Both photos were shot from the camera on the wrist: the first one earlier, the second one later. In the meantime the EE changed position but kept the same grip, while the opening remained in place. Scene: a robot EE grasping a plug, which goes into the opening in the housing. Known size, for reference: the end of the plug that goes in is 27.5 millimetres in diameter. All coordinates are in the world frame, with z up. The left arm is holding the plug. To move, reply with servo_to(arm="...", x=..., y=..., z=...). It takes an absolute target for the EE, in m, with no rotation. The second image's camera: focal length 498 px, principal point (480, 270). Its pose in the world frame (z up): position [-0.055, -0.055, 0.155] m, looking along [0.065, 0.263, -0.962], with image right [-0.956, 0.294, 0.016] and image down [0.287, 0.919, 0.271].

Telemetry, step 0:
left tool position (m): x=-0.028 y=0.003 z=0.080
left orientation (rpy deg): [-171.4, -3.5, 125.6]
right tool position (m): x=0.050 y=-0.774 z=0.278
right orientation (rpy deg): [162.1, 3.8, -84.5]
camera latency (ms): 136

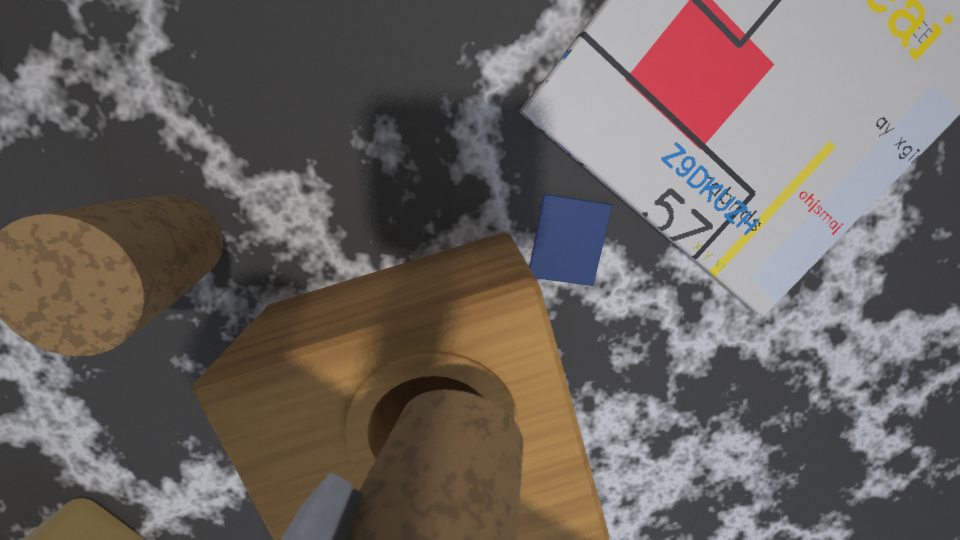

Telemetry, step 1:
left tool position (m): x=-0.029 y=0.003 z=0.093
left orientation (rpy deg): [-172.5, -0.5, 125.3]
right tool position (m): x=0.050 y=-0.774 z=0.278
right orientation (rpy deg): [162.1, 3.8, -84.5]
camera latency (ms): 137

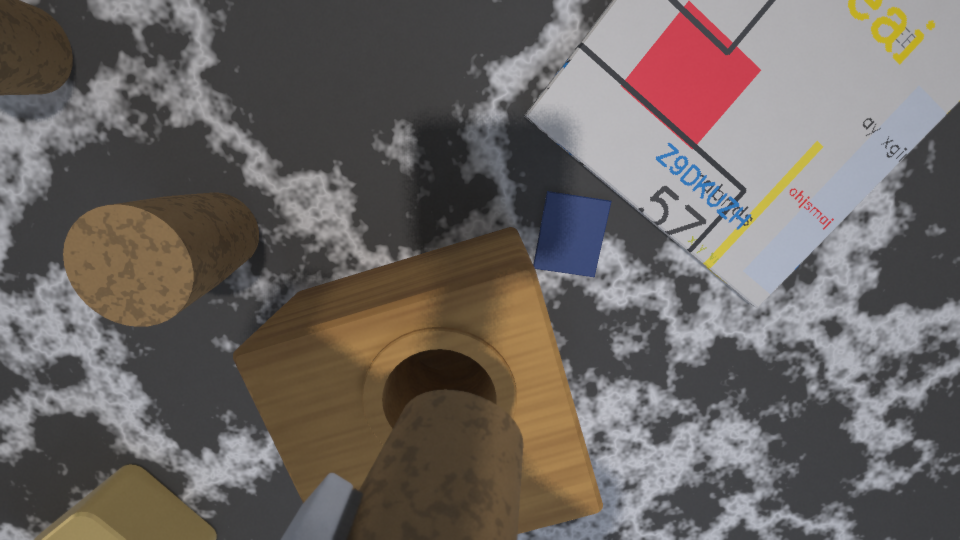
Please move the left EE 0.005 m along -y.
servo_to(arm="left", x=-0.029, y=-0.002, z=0.093)
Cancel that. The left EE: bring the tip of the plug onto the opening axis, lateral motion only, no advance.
servo_to(arm="left", x=-0.021, y=0.009, z=0.093)
